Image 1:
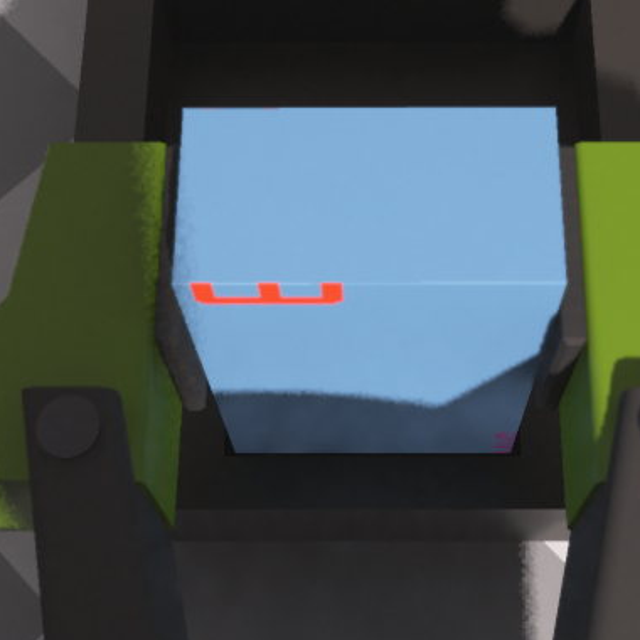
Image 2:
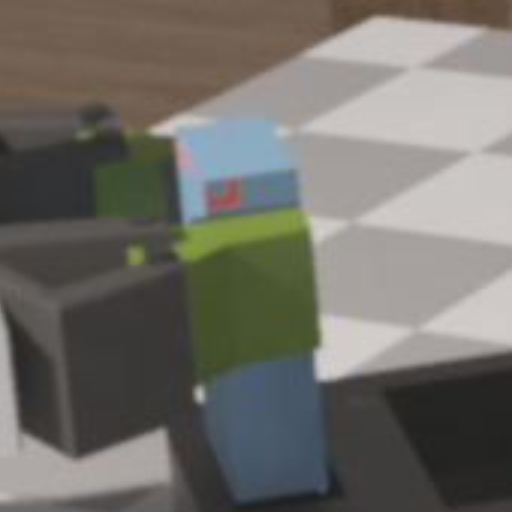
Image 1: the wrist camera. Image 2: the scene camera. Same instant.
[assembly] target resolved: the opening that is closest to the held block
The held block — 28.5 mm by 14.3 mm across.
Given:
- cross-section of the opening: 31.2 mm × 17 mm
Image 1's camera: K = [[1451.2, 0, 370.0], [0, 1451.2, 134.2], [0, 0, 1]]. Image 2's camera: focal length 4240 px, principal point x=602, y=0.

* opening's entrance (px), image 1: x=372, y=377
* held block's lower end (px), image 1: x=372, y=386
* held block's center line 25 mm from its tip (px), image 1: x=371, y=308
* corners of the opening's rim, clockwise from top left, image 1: x=230, y=302, x=514, y=302, x=521, y=456, x=223, y=456
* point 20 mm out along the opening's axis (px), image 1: x=372, y=317
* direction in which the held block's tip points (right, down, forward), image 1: [0.01, 0.44, 0.90]
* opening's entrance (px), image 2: x=275, y=468
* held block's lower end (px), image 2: x=266, y=462
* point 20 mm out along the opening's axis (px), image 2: x=263, y=347
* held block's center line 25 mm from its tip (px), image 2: x=251, y=310
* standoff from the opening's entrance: 1.3 mm
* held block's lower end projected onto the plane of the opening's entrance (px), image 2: x=267, y=470
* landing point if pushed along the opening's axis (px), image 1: x=372, y=389
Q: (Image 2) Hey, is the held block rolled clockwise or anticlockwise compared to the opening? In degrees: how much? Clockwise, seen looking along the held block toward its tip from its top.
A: 0°
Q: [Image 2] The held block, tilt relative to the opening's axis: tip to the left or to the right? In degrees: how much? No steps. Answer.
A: 0°
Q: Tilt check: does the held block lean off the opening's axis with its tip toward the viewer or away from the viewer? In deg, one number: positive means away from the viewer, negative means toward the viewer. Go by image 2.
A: 0
